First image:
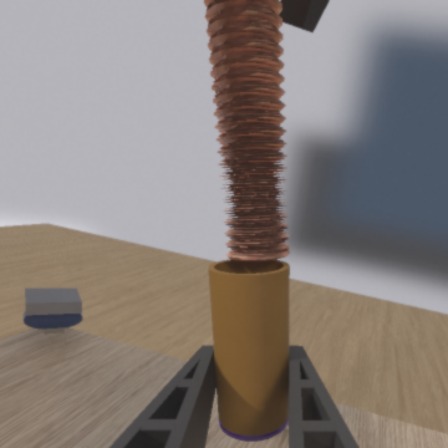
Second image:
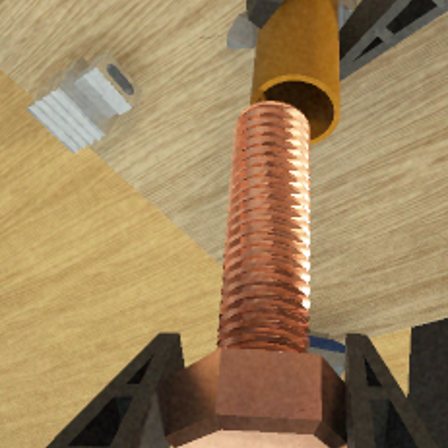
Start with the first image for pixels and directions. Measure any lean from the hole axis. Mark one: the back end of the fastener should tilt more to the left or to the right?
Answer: right
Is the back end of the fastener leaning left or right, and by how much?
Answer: Left, 2°
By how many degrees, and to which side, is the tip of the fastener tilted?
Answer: 2° to the right
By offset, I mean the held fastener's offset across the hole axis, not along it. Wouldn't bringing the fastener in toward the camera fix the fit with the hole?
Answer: Yes
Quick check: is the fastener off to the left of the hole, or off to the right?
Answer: It's off to the right.
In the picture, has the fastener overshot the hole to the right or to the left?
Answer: It has overshot to the right.
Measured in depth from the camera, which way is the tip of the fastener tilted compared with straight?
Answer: Toward the camera
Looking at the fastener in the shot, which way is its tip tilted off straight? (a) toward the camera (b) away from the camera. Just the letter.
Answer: a
